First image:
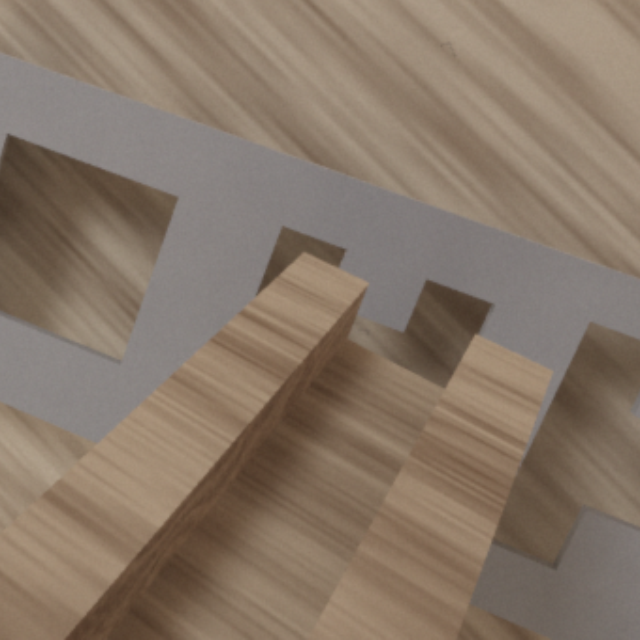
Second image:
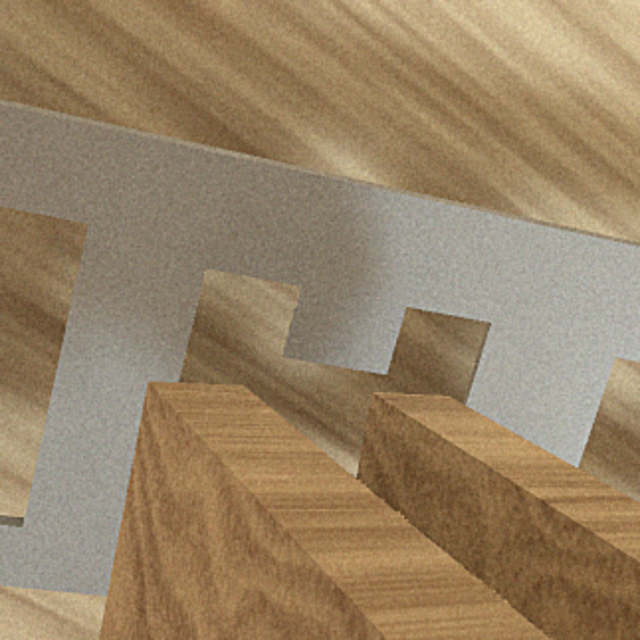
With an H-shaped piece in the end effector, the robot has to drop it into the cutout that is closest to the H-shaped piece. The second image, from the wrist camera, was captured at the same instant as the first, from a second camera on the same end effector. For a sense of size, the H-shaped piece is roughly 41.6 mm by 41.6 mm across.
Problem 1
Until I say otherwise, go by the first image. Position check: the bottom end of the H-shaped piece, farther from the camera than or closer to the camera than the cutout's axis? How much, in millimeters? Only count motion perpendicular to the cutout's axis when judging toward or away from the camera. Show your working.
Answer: The first image: tip at (381, 400), cutout at (346, 360)
The second image: tip at (279, 540), cutout at (319, 421)
Let g be the gap along the axis, d the offset away from the first image's camera, and s the offset to the right in the first image
s ≈ 5.5 mm
In the first image it looks 6.9 mm out along the axis: 0.34 g + 0.94 d - 0.04 s = 6.9
In the second image it looks 15.4 mm out along the axis: 0.5 g - 0.84 d + 0.21 s = 15.4
Solving: g = 25.6 mm, d = -1.7 mm
=> Closer, 1.7 mm
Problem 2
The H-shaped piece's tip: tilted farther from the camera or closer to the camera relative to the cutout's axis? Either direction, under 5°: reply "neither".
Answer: Closer
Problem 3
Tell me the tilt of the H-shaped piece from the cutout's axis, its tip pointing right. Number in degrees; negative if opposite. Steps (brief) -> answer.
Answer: Tip at (381, 400)
50 mm back along its center line: (255, 593)
If it were straight, that would be at (406, 564)
The difference has a component of 155.5 px left
At about 8.29 px/mm, that's 155.5 / 8.29 = 18.8 mm
Its rear end leans asin(18.8 / 50) = 22° that way, so its tip points right
=> 22
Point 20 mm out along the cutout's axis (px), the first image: (349, 398)
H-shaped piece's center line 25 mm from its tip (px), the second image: (345, 614)
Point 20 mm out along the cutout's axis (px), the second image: (318, 494)
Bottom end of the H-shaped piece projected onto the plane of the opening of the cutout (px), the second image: (286, 439)
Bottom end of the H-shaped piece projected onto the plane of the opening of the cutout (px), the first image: (373, 351)
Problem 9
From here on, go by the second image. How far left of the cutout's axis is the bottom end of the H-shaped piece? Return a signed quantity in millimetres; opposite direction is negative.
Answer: 4.8
